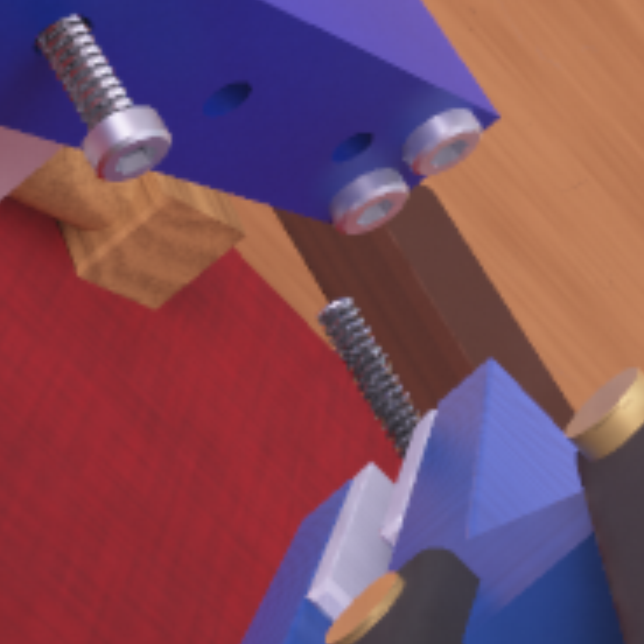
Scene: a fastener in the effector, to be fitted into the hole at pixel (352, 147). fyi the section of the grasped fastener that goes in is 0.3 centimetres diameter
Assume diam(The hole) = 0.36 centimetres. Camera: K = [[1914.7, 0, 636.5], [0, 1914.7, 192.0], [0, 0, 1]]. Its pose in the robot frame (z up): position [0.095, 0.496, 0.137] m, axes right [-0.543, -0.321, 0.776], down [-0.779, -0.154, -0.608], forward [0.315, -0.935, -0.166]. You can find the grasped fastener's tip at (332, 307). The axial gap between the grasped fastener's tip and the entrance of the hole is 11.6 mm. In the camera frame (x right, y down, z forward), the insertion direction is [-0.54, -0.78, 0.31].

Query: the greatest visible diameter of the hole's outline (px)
48 px
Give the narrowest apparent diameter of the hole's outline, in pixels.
20 px
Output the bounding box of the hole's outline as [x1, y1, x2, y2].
[331, 132, 373, 162]
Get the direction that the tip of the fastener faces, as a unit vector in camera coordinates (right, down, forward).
[-0.53, -0.83, 0.20]
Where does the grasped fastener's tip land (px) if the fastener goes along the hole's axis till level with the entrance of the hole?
(255, 181)
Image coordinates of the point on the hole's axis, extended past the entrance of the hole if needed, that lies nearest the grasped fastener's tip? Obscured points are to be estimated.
(429, 268)
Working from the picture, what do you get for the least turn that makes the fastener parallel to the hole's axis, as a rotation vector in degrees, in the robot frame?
[0, 3, -6]
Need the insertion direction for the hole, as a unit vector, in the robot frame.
[1.00, 0.00, 0.00]
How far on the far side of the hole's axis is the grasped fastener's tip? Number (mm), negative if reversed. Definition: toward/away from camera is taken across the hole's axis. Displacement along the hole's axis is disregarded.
-4
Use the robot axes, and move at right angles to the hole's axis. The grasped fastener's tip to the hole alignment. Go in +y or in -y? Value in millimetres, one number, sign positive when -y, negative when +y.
+6
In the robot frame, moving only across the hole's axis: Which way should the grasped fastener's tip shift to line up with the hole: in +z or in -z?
+z
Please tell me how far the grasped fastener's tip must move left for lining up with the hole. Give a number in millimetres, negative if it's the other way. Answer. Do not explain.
-7
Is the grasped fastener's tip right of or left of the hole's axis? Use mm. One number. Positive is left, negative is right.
+7
